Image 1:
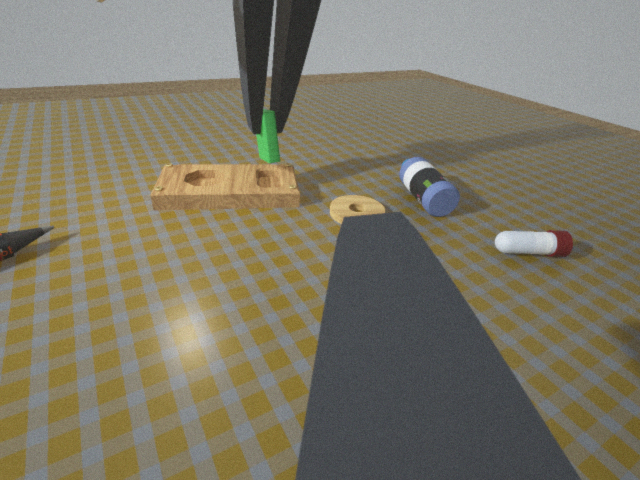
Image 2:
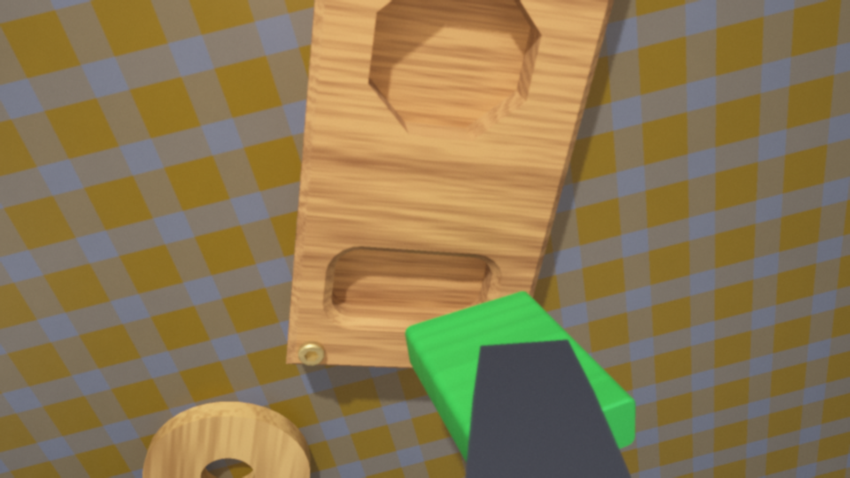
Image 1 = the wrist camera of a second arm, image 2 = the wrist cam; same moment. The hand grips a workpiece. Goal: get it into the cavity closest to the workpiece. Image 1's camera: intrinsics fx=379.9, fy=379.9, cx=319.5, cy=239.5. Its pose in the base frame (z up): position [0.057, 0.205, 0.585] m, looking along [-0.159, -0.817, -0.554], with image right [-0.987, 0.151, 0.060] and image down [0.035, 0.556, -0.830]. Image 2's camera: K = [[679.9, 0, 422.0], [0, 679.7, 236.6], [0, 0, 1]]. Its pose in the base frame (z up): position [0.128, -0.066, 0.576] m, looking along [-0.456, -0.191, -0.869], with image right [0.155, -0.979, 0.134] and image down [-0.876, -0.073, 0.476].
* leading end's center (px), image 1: (269, 159)
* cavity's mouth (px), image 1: (269, 177)
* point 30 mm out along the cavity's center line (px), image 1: (268, 142)
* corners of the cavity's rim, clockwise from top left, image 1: (258, 168), (278, 168), (281, 186), (259, 186)
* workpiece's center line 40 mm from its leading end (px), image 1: (263, 110)
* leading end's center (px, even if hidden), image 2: (469, 327)
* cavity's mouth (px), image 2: (413, 292)
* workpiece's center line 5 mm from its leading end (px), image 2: (478, 339)
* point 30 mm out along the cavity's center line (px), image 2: (433, 380)
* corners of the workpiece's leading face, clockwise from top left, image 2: (405, 327), (525, 290), (528, 327), (411, 364)
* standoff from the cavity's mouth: 11.0 mm
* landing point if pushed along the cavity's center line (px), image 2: (459, 298)
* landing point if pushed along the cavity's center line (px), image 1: (269, 171)

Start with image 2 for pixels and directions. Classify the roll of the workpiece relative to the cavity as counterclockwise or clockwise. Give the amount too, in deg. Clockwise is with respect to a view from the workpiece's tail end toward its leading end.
counterclockwise, 16°

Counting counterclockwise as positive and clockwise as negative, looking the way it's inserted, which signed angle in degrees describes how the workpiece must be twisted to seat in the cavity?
-16°

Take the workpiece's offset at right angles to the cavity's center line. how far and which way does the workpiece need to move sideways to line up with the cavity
9.8 mm left

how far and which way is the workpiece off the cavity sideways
9.8 mm right

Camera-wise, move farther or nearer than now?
Nearer

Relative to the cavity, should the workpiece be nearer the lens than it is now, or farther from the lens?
Nearer

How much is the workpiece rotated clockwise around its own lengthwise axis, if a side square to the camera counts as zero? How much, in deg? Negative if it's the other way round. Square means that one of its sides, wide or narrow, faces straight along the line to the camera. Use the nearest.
25

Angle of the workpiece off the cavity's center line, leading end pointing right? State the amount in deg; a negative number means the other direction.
-12

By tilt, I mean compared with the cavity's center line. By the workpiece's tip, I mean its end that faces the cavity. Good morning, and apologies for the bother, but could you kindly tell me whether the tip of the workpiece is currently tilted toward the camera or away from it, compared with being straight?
Away

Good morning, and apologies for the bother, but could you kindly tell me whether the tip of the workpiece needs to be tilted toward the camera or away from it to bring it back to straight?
Toward

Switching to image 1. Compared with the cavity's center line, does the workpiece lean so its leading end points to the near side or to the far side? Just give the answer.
near side

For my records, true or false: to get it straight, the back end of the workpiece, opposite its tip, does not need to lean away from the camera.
True
